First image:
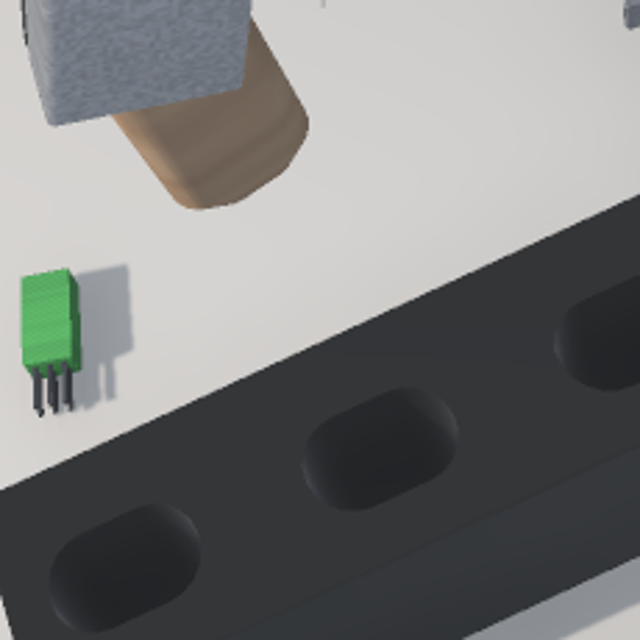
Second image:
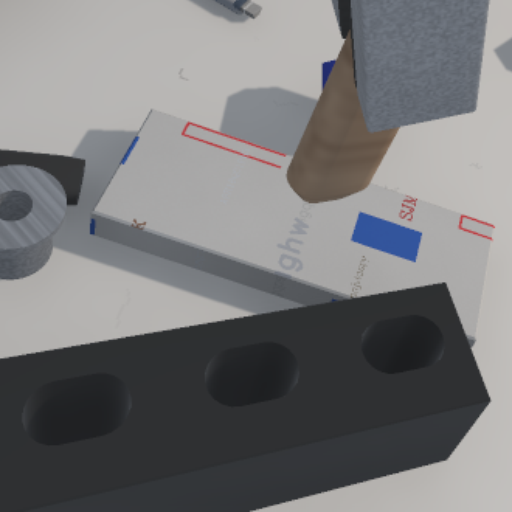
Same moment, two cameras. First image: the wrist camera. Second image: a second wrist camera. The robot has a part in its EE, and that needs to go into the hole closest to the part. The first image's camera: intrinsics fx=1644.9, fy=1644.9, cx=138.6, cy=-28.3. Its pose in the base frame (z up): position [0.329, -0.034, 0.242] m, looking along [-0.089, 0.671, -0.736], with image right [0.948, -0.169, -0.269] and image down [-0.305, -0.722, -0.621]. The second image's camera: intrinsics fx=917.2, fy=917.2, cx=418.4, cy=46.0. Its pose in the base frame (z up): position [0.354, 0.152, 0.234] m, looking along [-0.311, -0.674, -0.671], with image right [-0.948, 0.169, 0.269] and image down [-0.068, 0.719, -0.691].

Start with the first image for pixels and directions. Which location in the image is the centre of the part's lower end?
(250, 170)
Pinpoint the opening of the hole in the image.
(379, 448)
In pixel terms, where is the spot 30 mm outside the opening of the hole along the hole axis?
(338, 343)
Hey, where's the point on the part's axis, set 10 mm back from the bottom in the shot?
(217, 120)
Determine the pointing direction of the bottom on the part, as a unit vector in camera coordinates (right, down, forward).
[0.36, 0.56, 0.74]
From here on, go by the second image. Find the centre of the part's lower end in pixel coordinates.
(322, 190)
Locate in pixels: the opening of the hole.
(252, 373)
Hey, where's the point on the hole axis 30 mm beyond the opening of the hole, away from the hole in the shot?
(274, 306)
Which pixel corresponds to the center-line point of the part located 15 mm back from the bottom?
(349, 134)
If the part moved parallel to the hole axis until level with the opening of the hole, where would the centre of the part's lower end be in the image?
(260, 371)
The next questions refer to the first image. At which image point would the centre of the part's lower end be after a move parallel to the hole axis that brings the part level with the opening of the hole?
(366, 454)
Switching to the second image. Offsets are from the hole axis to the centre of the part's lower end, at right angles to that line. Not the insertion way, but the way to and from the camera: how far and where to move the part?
0.9 mm closer to the camera
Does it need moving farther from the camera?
No.
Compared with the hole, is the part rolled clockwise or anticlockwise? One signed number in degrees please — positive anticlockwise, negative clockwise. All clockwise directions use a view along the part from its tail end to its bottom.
7
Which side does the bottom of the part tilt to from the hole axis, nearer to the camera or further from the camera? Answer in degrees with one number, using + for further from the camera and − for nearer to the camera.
-4
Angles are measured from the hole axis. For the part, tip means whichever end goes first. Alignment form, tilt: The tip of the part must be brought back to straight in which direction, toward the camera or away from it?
The tip must be brought back 4° away from the camera.
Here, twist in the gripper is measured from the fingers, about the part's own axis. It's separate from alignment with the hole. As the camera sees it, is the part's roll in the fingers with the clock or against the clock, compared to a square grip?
against the clock
